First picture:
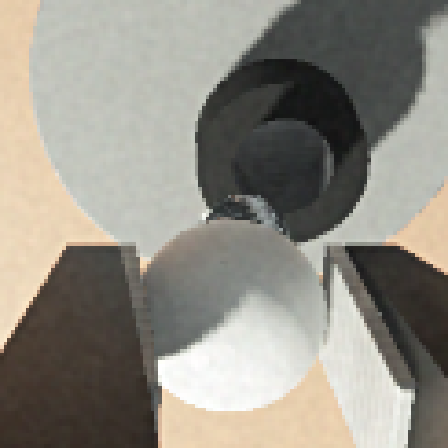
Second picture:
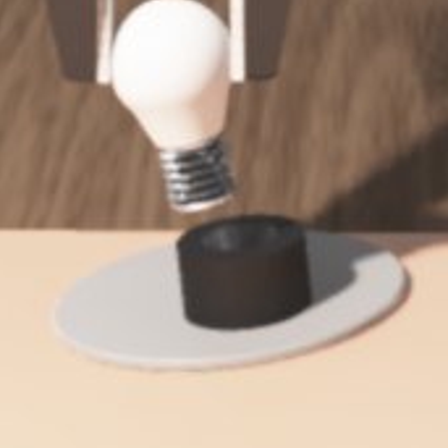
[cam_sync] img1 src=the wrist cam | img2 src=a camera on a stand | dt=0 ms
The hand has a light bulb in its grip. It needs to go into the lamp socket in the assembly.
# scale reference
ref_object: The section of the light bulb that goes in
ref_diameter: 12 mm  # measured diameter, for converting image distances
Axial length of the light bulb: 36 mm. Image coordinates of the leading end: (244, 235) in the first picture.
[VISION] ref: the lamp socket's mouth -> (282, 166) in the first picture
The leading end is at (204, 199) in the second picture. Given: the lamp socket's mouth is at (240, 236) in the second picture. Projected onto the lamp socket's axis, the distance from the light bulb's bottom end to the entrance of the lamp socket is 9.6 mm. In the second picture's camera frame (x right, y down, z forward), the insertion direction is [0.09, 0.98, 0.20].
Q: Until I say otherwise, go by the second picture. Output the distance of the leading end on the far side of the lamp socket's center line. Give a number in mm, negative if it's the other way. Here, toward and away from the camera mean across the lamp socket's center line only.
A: -5.8
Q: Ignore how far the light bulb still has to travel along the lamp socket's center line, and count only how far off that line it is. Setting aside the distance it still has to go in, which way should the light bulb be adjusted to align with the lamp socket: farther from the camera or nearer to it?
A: Farther
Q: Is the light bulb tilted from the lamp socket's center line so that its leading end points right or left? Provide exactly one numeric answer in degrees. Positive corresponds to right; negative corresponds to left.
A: 6
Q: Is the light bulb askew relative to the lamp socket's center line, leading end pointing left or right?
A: Right
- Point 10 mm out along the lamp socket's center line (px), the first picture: (288, 192)
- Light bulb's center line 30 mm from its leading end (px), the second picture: (166, 36)
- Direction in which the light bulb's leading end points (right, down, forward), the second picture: [0.20, 0.96, 0.18]
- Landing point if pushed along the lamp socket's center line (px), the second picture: (210, 251)
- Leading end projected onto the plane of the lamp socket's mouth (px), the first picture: (240, 209)
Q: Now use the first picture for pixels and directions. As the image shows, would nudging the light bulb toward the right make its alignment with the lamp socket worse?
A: No
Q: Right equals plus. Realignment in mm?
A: 6.4 mm
